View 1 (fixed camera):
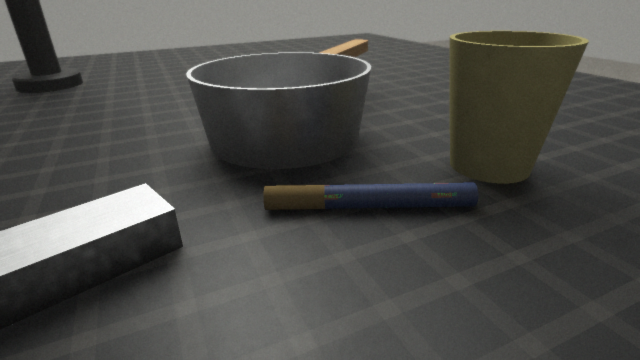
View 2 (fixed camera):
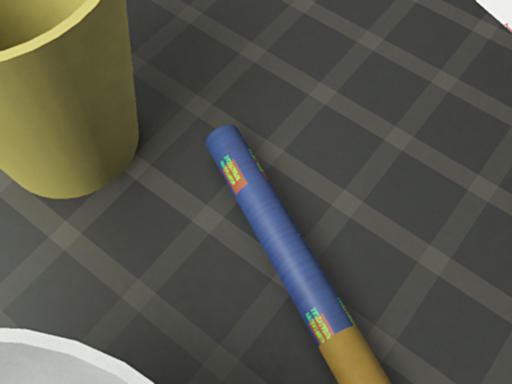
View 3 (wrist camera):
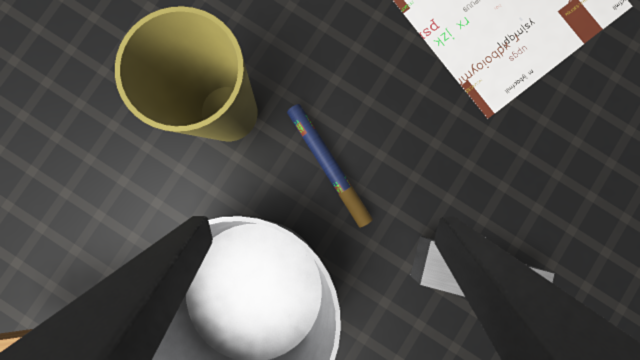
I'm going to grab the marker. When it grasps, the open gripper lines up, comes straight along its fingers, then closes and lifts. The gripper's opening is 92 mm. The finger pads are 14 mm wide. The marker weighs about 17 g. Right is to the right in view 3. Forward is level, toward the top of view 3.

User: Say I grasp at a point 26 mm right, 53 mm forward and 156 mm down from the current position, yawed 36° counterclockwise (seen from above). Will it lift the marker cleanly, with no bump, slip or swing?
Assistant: Yes
